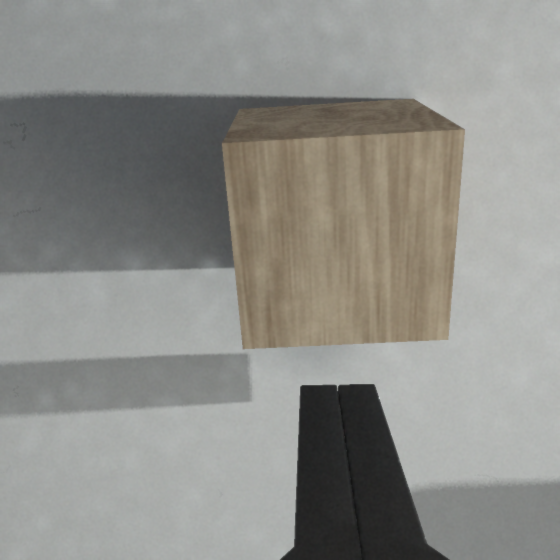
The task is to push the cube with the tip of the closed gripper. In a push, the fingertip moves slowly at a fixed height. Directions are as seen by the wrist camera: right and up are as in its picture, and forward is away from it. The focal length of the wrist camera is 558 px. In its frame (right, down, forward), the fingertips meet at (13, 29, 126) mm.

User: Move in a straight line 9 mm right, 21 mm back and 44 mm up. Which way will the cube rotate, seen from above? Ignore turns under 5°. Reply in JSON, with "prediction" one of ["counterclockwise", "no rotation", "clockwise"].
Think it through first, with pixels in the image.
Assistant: The push goes from (337, 410) to (394, 200).
In the image, it goes mostly up.
The center of mass is at (334, 214). Projected to the push's height, it's at (333, 210).
The push's line passes right of the center of mass.
Pushing up, right of the center of mass, turns it counterclockwise.
Answer: {"prediction": "counterclockwise"}

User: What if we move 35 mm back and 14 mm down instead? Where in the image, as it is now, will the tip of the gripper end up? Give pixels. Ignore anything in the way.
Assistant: (359, 544)
